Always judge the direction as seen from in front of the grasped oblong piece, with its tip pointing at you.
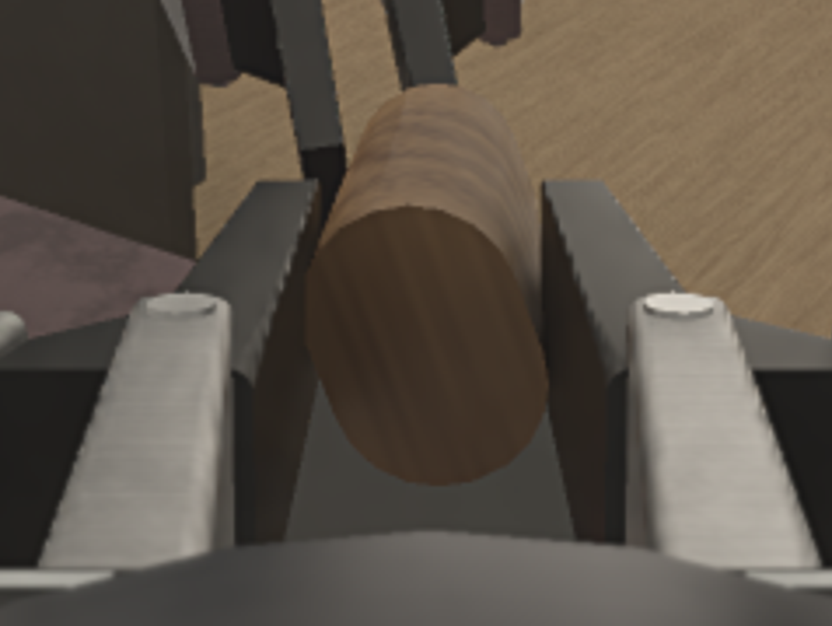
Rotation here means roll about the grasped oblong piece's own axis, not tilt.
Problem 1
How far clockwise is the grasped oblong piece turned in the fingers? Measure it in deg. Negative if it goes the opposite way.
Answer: 20
